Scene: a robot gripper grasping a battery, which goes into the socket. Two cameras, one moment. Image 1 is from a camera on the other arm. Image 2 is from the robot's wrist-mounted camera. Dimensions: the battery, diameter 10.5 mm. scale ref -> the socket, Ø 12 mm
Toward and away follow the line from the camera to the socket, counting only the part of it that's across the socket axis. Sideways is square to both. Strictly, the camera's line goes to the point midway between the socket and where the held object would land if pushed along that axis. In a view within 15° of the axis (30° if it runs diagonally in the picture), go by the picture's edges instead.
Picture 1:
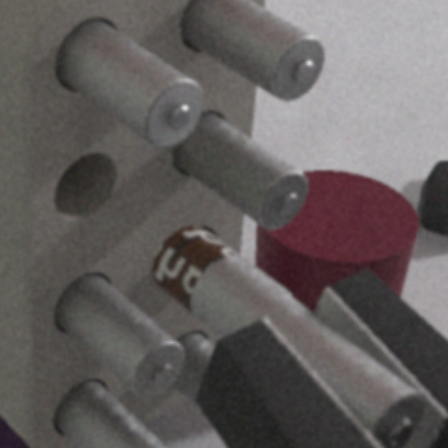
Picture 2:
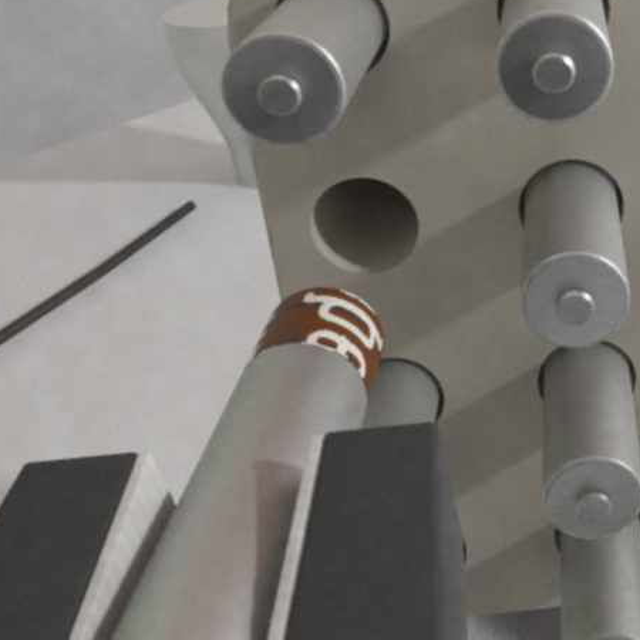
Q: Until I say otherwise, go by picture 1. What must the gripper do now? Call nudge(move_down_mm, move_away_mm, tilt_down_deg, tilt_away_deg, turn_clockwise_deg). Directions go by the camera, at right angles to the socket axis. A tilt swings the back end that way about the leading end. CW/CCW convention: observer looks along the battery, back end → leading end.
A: nudge(0.5, -0.1, 0, 0, 0)
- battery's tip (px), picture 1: [178, 256]
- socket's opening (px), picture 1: [85, 186]
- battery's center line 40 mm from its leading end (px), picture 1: [373, 410]
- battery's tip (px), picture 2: [326, 335]
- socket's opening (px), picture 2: [364, 226]
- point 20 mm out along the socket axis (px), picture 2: [328, 322]
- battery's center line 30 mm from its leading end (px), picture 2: [226, 594]
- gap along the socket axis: 23 mm
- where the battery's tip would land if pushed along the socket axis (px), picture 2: [368, 224]
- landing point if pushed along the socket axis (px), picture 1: [88, 184]
